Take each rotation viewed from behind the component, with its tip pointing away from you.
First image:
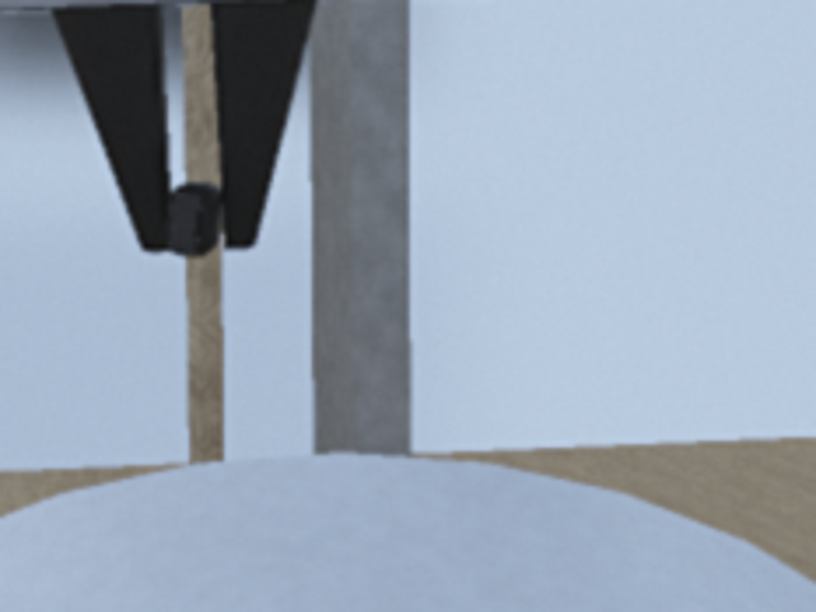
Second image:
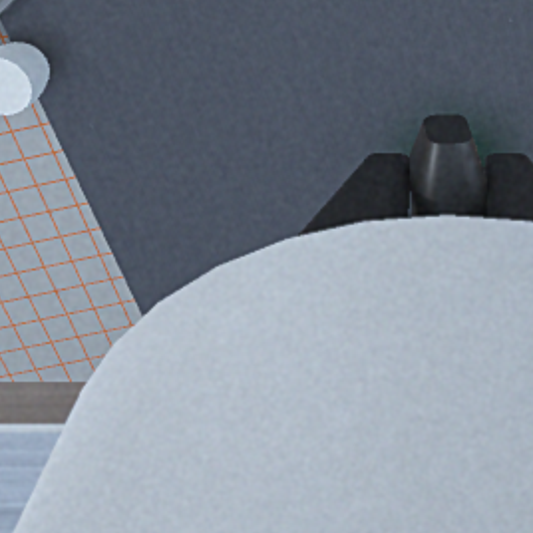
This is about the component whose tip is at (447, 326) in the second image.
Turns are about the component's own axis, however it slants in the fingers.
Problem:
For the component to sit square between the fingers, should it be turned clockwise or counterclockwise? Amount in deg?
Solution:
Clockwise, 7.9°
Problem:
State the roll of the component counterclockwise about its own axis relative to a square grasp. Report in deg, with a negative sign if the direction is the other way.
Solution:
7.9
